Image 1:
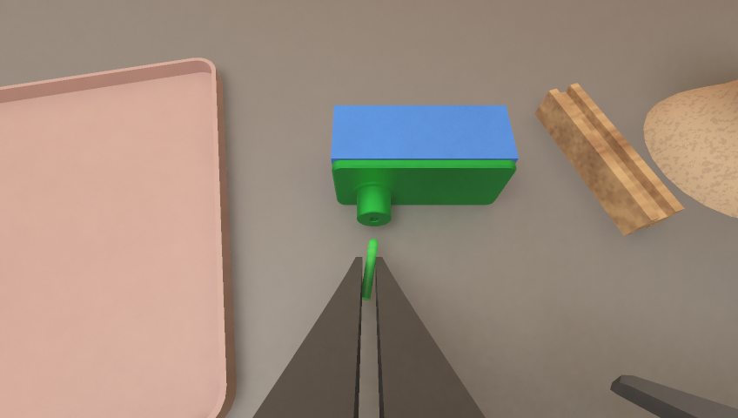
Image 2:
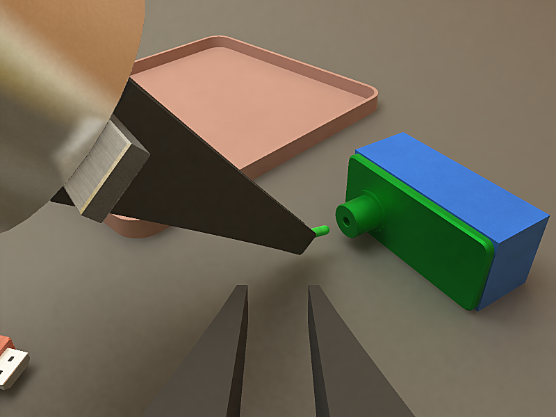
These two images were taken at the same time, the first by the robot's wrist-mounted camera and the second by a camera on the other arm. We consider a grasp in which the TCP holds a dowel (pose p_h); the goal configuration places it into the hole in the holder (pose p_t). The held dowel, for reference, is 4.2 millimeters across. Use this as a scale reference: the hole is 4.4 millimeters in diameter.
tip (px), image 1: (374, 239)
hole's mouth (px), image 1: (374, 219)
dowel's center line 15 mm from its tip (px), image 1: (369, 271)
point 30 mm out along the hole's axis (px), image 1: (374, 284)
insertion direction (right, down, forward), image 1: [0.00, -0.89, 0.45]
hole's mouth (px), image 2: (346, 221)
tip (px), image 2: (328, 229)
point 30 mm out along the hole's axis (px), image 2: (290, 245)
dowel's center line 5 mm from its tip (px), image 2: (318, 231)
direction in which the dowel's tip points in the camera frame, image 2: [0.90, -0.21, 0.37]
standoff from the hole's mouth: 9.6 mm
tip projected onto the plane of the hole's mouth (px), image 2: (346, 221)
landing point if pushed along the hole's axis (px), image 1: (374, 219)

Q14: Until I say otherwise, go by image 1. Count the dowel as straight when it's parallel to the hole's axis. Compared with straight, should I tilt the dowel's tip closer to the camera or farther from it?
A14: Closer to the camera.

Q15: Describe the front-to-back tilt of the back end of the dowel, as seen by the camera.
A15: Leaning toward the camera

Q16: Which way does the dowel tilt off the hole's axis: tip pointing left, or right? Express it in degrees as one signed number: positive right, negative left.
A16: +8
